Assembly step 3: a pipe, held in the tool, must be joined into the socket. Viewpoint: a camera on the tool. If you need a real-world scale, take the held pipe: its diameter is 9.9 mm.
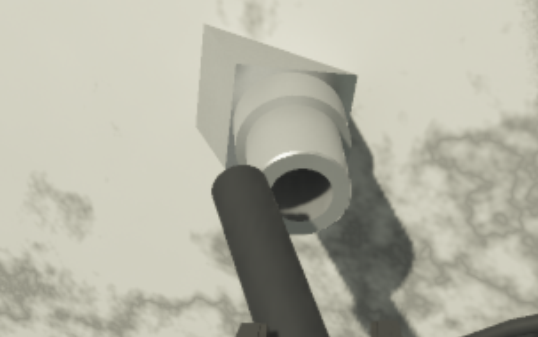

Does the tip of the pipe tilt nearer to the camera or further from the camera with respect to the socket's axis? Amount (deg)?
3° nearer

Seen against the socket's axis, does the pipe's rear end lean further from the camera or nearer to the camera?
Further

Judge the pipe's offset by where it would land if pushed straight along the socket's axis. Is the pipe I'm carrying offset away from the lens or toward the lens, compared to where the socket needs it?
It's offset toward the lens.

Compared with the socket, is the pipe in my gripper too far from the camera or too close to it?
It's too close to the camera.

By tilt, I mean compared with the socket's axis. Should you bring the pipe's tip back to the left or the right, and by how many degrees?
The right, 9°

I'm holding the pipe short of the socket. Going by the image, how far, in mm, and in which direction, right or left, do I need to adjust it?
11 mm, right

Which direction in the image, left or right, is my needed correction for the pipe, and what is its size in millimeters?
Right, 11 mm
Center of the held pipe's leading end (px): [239, 188]
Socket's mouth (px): [301, 195]
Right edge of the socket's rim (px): [332, 191]
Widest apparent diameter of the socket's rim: 63 px
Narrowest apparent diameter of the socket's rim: 52 px
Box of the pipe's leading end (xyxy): [211, 164, 268, 211]
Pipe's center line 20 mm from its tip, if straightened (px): [245, 260]
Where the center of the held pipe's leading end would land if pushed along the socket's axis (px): [238, 167]
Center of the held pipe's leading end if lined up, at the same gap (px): [304, 217]
